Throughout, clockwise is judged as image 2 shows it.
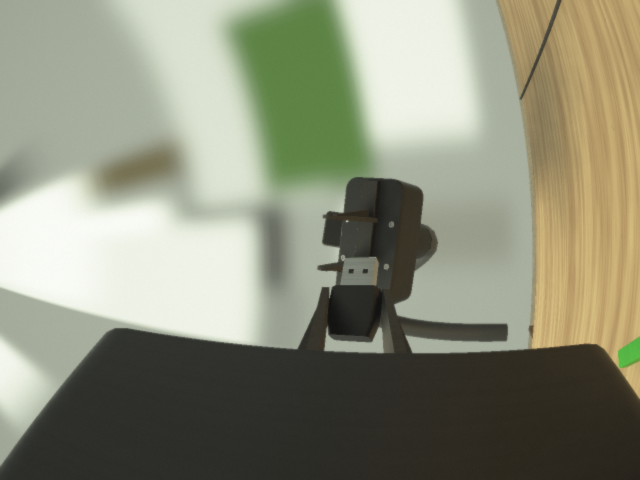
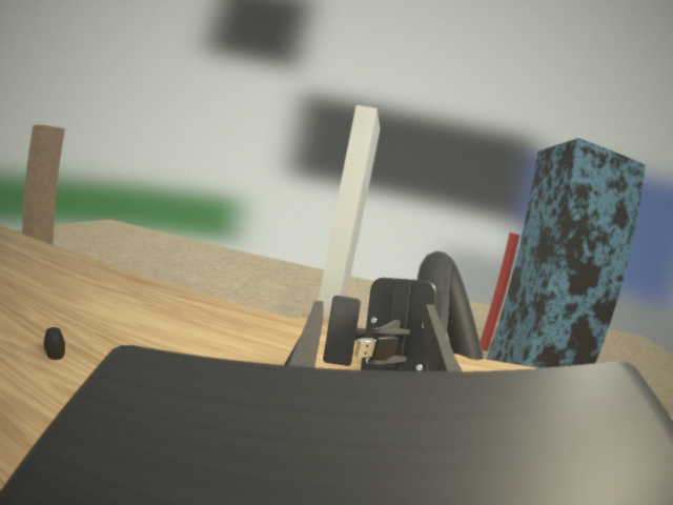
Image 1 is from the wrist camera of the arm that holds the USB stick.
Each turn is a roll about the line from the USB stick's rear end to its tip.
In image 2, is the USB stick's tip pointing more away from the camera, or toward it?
toward

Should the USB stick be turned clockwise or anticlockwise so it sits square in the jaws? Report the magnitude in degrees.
anticlockwise, 18°

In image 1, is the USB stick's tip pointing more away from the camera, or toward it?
away
